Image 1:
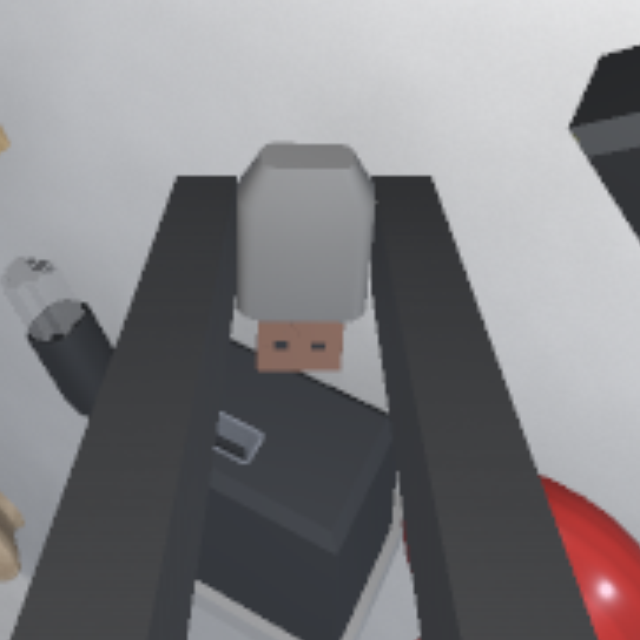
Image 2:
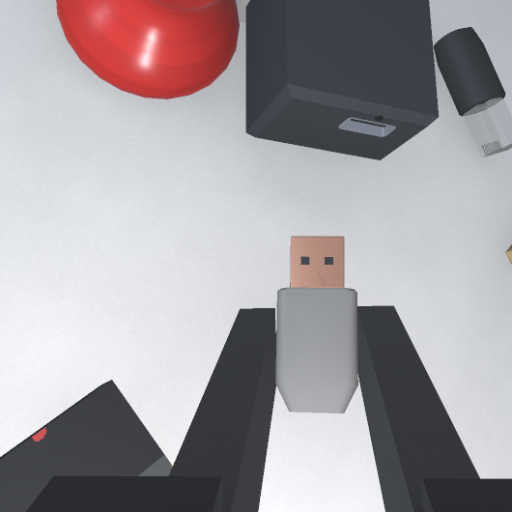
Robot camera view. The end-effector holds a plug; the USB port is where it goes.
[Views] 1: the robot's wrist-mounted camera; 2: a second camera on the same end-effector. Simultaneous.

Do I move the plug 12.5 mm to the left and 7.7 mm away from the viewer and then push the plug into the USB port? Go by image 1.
Not yet. Tilt the plug's rear end 2 deg to the left and 4 deg toward the viewer, pivoting on its tip. Twist it 28 deg clockwise, as seen from its rear end. Then make that move, and push it straight in.
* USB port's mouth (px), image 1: (221, 432)
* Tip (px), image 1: (298, 358)
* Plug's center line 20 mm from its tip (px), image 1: (303, 262)
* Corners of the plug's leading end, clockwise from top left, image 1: (257, 345), (339, 346), (340, 372), (256, 371)
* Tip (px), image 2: (317, 238)
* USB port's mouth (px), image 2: (367, 127)
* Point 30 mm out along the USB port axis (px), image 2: (373, 242)
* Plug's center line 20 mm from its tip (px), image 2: (316, 325)
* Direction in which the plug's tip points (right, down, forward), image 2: [0.03, -0.98, 0.20]
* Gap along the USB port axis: 30.7 mm
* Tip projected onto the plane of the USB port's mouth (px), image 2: (313, 117)
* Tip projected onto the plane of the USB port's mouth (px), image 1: (299, 470)
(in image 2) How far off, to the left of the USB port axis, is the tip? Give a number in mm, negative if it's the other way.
12.8
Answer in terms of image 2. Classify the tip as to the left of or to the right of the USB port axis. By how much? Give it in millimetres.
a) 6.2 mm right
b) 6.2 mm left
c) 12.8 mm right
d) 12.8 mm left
d
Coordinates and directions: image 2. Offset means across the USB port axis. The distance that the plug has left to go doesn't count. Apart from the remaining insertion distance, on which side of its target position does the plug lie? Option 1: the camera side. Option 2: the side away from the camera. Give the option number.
1
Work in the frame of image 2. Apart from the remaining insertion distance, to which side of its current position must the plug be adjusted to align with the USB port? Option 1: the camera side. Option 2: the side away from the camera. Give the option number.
2
